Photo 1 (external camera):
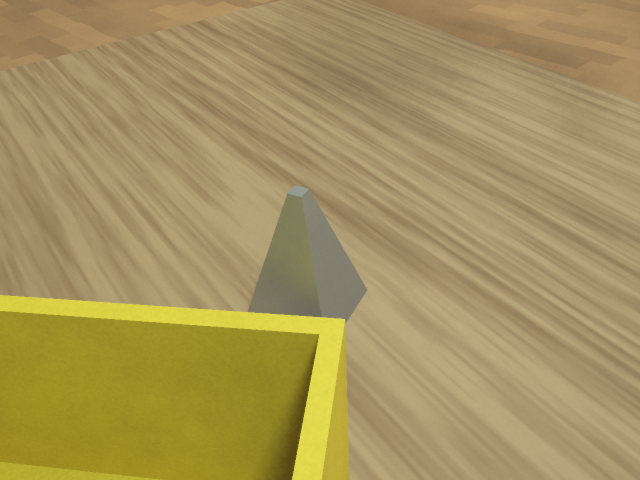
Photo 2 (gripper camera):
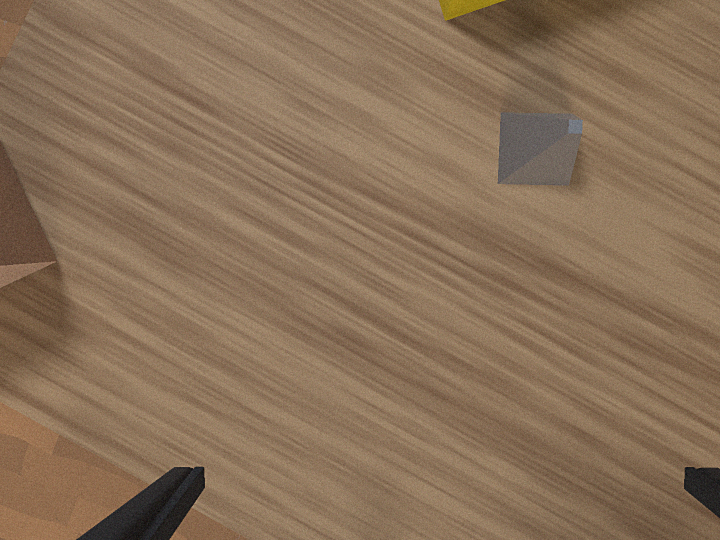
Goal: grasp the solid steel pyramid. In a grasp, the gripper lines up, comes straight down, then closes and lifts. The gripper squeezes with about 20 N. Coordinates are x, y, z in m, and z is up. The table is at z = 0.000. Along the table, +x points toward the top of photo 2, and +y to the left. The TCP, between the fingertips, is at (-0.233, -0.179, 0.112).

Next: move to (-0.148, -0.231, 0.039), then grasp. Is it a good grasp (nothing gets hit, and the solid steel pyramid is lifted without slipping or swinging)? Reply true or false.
true
